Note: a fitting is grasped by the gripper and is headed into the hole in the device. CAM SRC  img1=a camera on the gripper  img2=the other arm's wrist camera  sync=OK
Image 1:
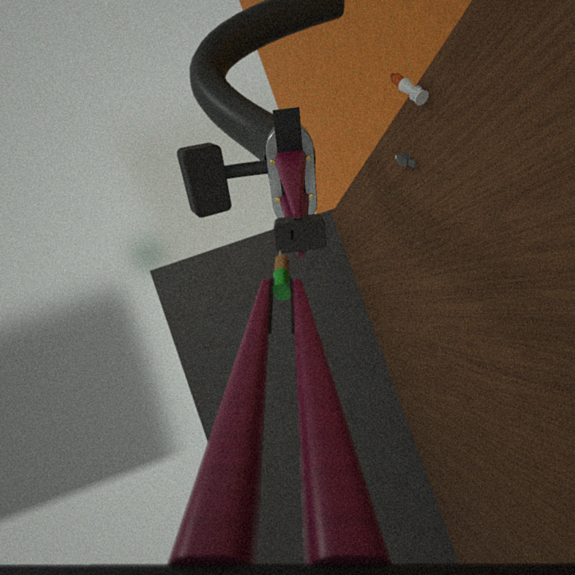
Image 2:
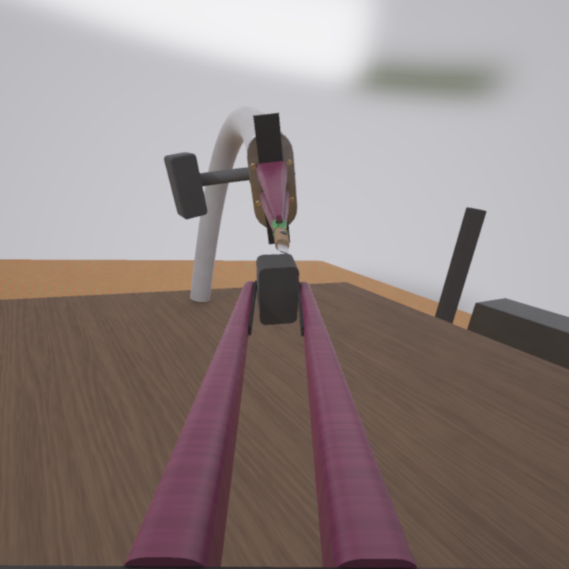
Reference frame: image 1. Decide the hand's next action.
Swing the fitting's rear end 5° closer to the camera, pivoting on its tip. Twist it 19° clockwise, as seen from its rear end. Move the fitting 6 mm right and 8 mm closer to the camera. Then guide it straight in.

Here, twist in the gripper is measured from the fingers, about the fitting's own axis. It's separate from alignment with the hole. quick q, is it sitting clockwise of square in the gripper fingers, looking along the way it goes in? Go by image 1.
no
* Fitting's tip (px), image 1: (282, 253)
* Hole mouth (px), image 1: (292, 235)
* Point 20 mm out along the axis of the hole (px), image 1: (293, 245)
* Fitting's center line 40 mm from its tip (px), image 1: (281, 287)
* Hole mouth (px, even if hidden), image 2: (271, 273)
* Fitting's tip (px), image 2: (283, 252)
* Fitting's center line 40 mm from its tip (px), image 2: (279, 226)
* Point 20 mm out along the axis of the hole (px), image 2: (267, 257)
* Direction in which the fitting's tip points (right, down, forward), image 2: [0.05, 0.49, -0.87]
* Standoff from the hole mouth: 10 mm
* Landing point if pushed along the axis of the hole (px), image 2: (286, 260)
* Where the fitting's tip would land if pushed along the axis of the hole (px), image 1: (282, 248)
